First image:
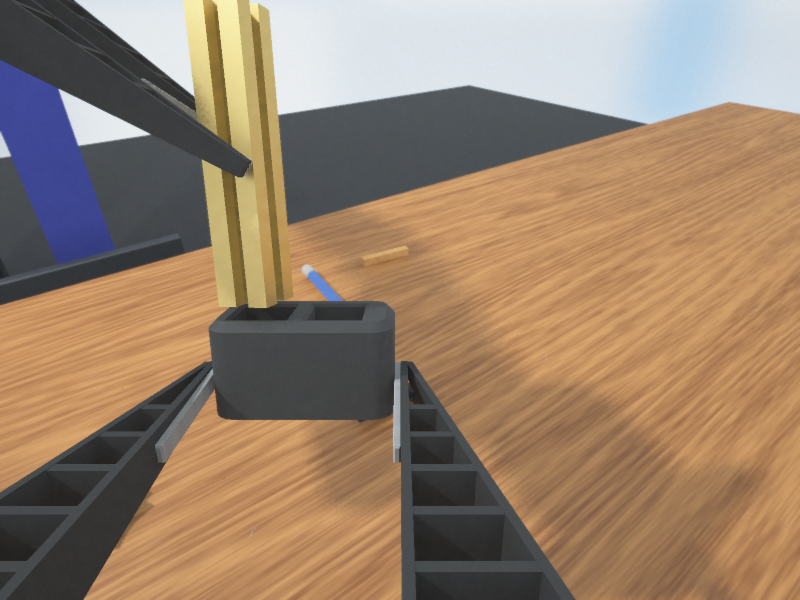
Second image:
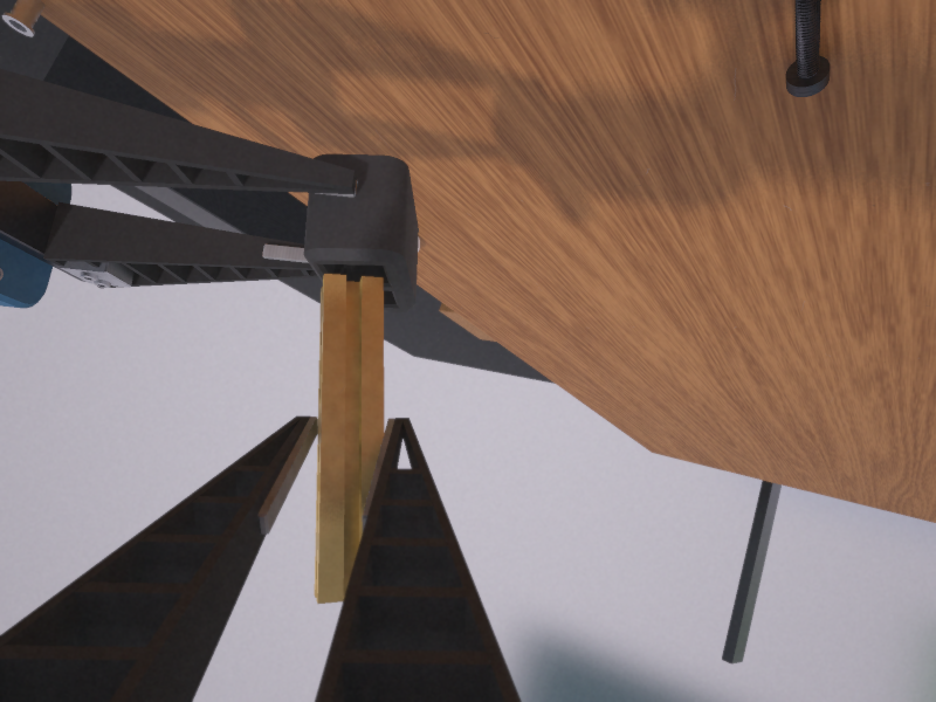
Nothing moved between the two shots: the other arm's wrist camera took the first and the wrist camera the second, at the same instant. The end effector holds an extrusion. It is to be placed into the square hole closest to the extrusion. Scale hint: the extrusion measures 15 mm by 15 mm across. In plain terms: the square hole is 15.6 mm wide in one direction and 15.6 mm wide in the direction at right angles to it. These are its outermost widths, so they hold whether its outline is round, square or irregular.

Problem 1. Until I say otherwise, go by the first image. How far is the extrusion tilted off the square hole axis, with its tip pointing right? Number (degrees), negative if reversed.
+1
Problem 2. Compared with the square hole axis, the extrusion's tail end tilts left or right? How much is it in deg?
left, 1 deg
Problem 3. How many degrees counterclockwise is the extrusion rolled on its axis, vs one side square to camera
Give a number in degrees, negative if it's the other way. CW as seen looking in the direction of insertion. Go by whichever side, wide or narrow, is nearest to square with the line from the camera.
-33
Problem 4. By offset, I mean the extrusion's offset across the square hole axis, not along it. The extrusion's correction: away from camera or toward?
Away from the camera.
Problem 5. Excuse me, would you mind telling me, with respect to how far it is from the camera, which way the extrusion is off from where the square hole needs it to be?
Too near the camera
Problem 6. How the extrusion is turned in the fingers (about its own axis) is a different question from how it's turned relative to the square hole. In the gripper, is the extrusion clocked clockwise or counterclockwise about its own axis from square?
clockwise
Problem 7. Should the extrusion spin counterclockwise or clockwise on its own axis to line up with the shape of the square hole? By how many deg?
counterclockwise, 16 deg
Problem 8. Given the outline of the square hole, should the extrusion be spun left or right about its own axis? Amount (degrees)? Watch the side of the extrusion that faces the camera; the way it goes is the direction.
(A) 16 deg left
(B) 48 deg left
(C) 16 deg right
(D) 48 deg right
C
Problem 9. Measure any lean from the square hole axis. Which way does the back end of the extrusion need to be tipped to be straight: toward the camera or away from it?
The back end needs to be tipped toward the camera.
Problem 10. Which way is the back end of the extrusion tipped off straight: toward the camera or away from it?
The back end is tipped away from the camera.
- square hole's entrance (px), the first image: (264, 311)
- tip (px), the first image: (257, 301)
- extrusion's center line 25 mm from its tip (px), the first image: (248, 213)
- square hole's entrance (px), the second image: (356, 276)
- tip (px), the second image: (350, 285)
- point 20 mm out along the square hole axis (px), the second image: (352, 348)
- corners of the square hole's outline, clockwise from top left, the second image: (321, 265), (381, 266), (388, 286), (333, 284)
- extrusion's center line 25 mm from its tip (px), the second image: (350, 377)
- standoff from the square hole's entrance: 3 mm
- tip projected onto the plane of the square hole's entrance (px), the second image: (351, 274)
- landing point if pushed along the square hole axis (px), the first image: (258, 312)
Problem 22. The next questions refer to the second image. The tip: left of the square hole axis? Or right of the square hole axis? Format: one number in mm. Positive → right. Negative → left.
-1
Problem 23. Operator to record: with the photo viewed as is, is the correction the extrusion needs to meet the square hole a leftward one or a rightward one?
Rightward
